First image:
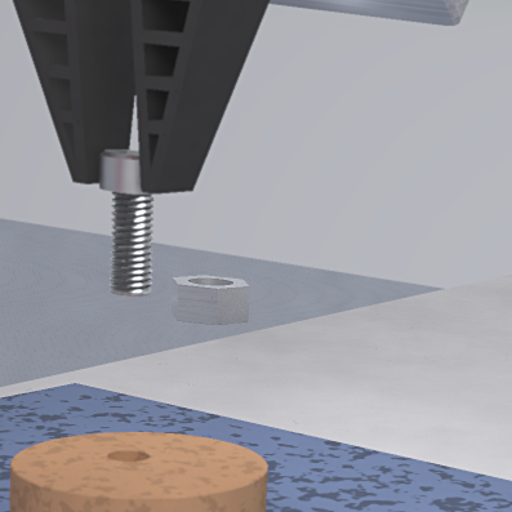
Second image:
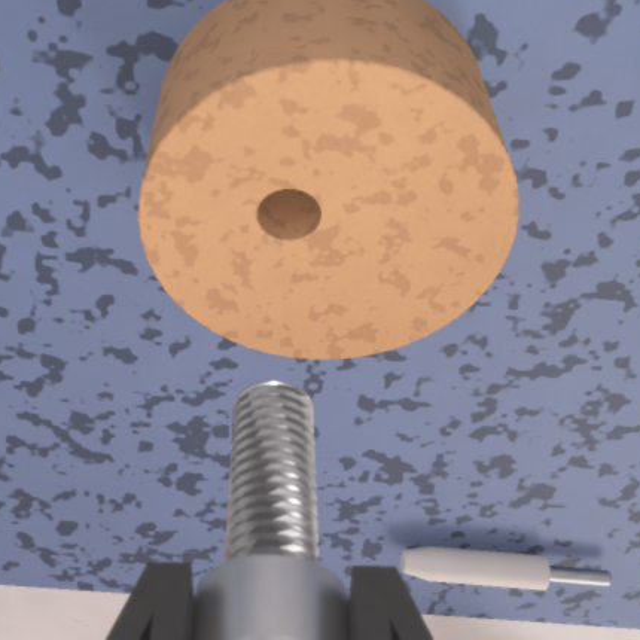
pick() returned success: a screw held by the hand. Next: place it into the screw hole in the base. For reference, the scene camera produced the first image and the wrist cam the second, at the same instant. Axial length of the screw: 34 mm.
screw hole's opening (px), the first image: (128, 456)
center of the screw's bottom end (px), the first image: (130, 292)
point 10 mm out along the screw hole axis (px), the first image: (129, 417)
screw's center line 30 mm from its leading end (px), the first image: (133, 169)
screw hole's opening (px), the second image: (289, 215)
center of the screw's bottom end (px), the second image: (273, 405)
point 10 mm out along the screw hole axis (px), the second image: (289, 256)
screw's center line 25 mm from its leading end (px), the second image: (271, 597)
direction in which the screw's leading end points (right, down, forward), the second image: [0.02, -0.61, 0.79]
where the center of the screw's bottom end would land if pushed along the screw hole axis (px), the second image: (275, 204)
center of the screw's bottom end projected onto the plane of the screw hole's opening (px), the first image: (126, 453)

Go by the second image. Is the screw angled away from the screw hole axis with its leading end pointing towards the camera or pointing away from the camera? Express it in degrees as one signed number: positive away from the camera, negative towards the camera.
0

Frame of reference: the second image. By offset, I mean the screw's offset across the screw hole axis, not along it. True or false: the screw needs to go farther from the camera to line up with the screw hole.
True

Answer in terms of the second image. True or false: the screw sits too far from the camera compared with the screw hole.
False
